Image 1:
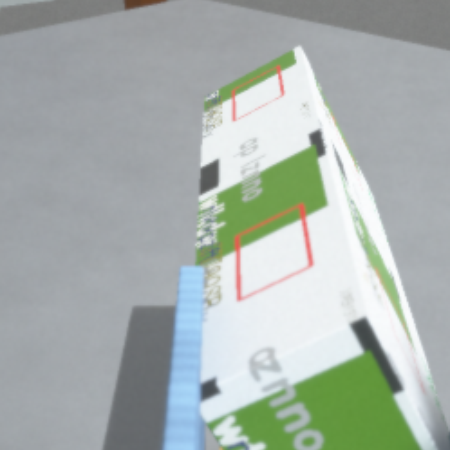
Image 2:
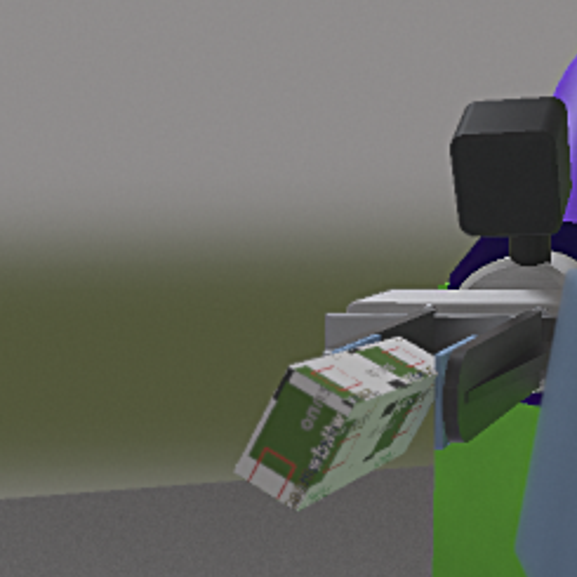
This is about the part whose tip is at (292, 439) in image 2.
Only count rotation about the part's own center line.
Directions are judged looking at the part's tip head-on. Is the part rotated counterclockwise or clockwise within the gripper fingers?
clockwise
